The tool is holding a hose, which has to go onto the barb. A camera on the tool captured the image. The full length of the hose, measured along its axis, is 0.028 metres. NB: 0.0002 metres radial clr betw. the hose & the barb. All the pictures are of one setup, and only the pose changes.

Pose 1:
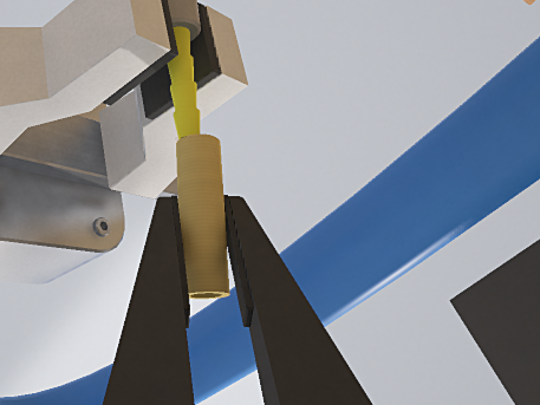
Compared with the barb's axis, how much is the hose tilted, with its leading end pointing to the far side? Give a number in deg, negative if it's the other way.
1
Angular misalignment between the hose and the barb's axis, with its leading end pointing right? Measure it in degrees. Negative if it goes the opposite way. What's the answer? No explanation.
4
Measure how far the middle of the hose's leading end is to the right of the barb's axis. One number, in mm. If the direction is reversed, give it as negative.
1

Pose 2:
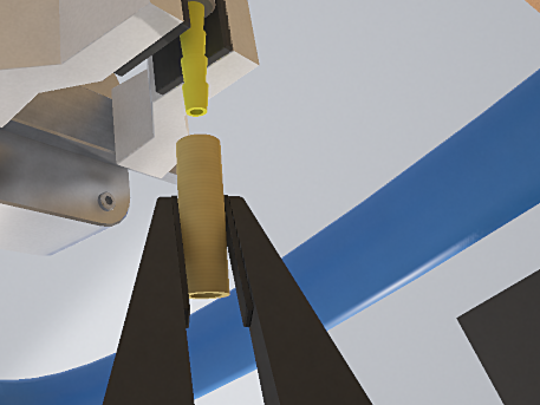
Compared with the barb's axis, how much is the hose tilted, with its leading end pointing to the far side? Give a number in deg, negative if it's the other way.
0
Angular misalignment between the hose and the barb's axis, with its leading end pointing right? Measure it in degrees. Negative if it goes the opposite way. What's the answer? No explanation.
0
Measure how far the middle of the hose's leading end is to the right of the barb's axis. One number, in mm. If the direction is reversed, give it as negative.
0

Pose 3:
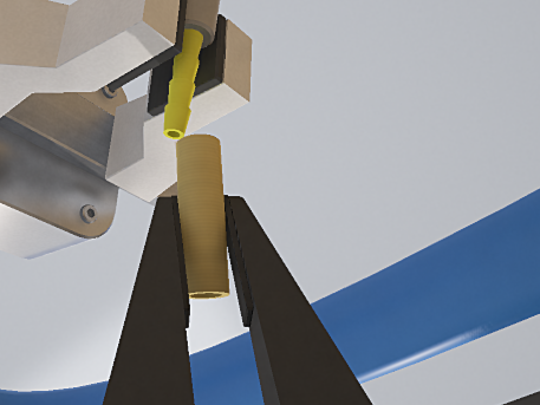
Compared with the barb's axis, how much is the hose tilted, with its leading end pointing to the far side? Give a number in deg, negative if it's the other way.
-4
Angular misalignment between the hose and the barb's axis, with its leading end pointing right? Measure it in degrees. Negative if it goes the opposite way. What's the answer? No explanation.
-11
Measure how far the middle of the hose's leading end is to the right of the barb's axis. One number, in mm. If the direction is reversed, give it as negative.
5

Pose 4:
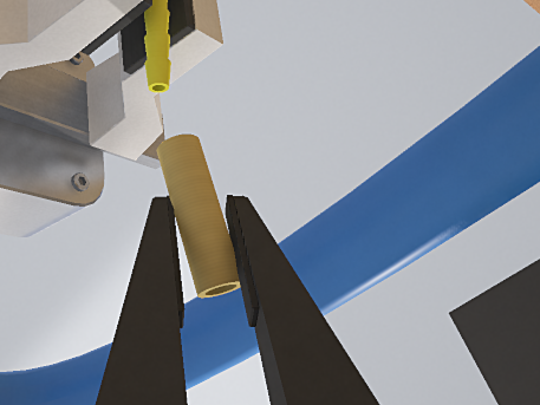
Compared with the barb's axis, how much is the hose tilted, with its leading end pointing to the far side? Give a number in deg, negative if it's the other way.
4
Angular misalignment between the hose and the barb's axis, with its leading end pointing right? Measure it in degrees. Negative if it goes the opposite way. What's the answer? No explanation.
-13
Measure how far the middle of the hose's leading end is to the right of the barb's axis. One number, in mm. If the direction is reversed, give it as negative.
3

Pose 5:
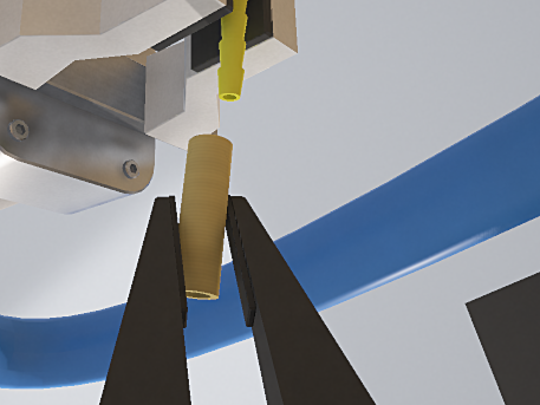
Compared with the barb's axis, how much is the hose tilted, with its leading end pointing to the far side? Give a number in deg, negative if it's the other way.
5
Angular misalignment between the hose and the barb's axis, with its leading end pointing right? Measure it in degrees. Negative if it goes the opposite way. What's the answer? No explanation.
2
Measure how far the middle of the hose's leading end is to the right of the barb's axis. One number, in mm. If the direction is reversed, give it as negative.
-3
